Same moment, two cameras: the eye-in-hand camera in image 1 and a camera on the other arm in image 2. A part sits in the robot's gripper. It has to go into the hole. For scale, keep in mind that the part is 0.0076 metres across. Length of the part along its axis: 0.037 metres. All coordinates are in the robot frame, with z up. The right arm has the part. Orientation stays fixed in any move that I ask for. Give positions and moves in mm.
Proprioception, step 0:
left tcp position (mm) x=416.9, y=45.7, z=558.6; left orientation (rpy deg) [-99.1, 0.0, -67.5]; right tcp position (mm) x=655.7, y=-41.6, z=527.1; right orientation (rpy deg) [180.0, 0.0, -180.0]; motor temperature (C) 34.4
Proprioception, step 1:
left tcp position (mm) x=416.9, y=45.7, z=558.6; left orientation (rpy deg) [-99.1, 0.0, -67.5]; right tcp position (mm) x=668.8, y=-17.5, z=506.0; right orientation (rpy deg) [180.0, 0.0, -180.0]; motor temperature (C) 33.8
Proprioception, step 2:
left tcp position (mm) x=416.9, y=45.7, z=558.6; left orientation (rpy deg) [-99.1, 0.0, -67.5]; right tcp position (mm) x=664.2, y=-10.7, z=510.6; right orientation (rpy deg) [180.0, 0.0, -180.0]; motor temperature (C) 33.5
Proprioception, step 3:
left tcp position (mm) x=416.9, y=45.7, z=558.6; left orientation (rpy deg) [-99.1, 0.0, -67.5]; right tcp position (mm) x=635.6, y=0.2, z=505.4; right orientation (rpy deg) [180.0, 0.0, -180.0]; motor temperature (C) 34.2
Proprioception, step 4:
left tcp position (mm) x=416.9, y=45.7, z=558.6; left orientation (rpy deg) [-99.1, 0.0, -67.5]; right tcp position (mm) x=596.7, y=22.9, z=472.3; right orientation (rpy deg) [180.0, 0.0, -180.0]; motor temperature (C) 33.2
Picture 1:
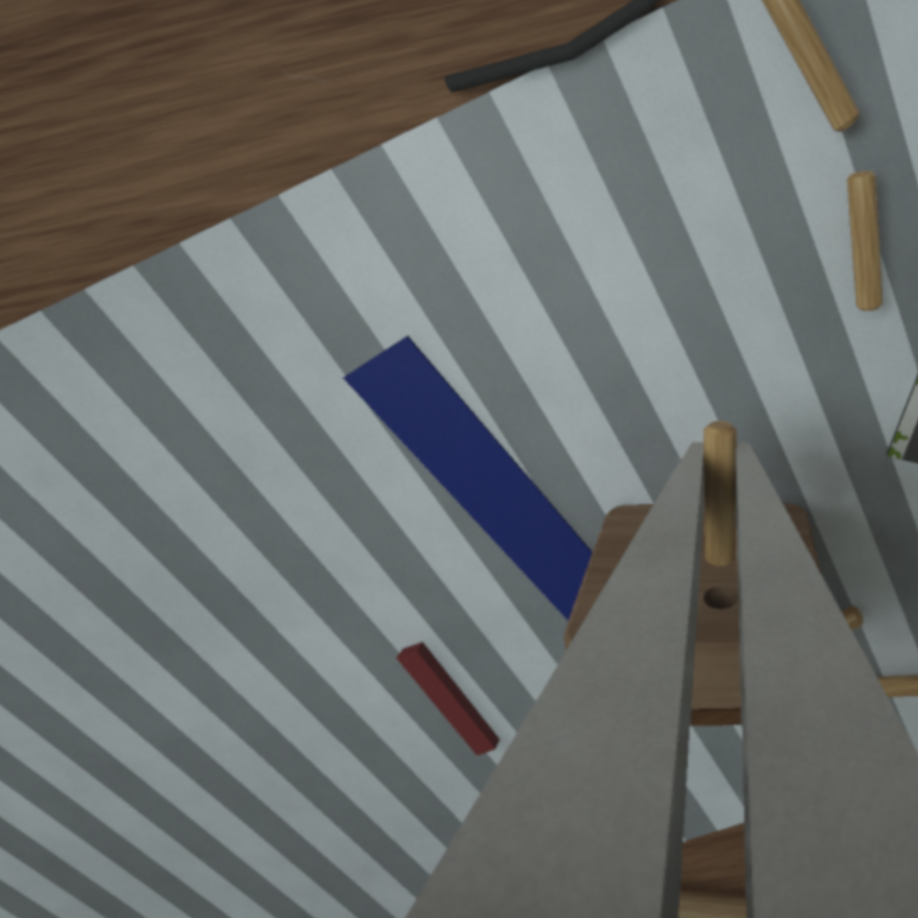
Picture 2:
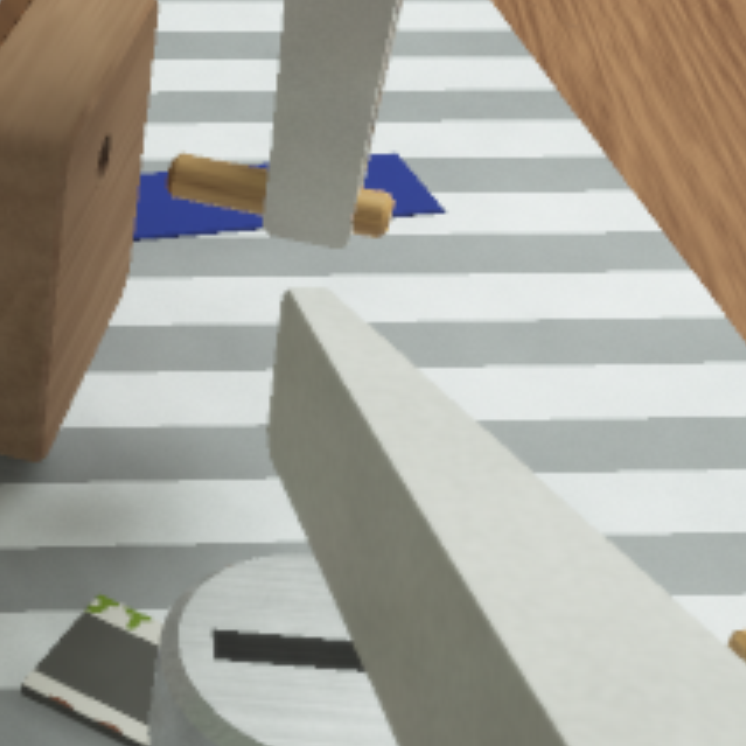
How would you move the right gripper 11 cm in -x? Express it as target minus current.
x=-110.0, y=0.0, z=0.0
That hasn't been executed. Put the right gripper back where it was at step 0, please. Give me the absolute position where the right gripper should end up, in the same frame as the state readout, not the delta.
x=655.7, y=-41.6, z=527.1
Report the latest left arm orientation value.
[-99.1, 0.0, -67.5]
